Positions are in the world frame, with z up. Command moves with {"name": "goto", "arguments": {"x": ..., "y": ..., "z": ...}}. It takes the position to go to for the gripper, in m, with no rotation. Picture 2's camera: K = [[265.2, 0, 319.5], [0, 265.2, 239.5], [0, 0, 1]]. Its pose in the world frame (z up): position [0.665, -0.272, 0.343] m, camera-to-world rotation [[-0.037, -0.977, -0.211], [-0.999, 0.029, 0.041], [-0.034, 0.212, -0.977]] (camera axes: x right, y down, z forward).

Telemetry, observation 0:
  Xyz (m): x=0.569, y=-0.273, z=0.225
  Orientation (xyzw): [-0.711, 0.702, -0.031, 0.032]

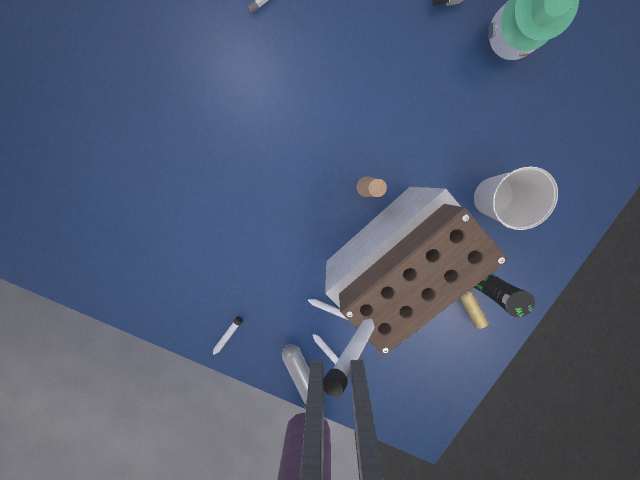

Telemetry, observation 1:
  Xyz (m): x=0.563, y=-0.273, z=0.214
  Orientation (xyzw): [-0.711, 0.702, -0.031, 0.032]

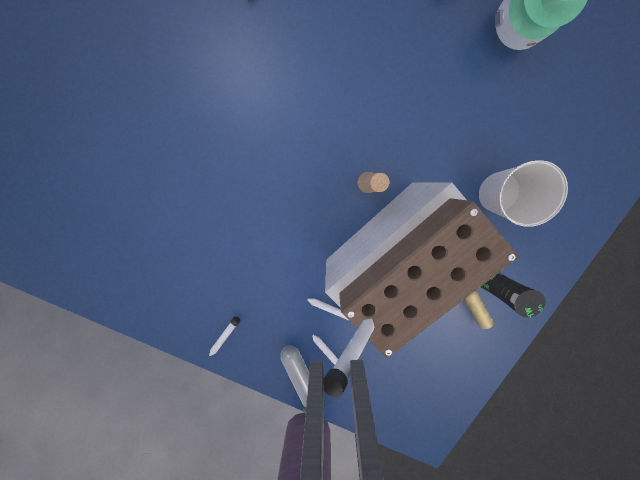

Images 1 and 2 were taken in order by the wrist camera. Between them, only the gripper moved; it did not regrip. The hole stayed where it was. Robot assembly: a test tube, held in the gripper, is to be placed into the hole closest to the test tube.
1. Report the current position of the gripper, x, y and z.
x=0.563, y=-0.273, z=0.214

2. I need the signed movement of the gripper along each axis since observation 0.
x=-0.006, y=0.000, z=-0.011
